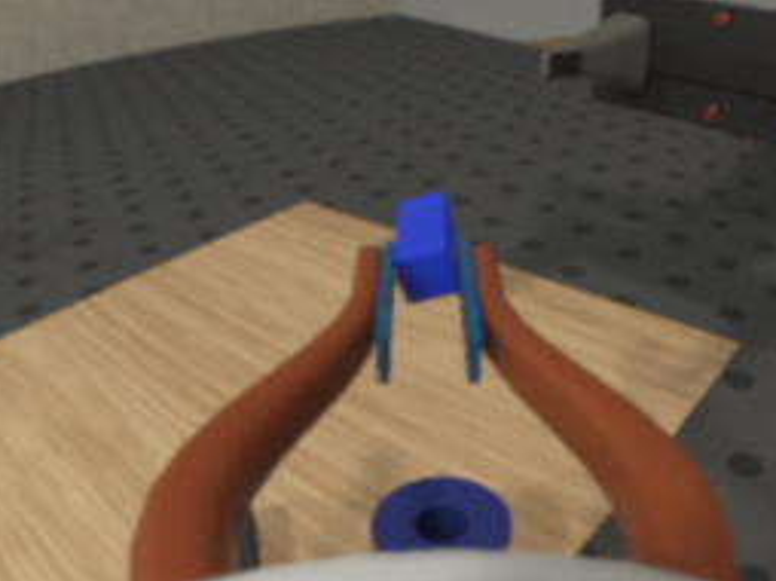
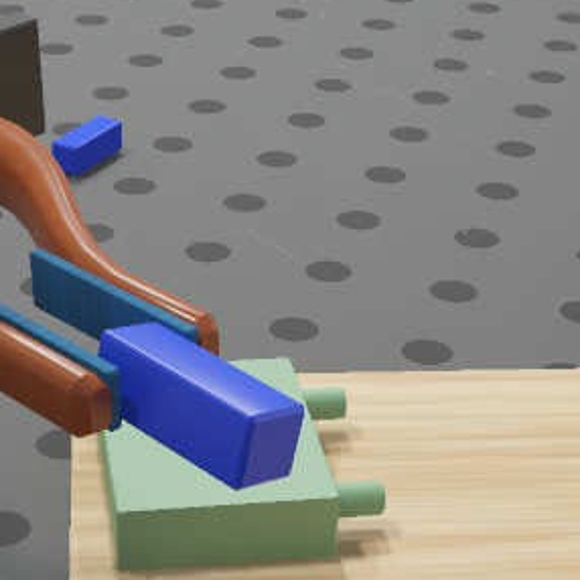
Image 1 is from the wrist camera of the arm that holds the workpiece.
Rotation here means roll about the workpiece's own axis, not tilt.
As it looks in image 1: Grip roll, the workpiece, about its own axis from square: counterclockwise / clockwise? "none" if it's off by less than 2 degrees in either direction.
Counterclockwise

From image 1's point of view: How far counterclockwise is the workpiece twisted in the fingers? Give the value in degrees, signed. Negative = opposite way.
15

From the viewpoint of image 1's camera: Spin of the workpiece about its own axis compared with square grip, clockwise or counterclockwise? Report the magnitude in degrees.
Counterclockwise, 15 degrees
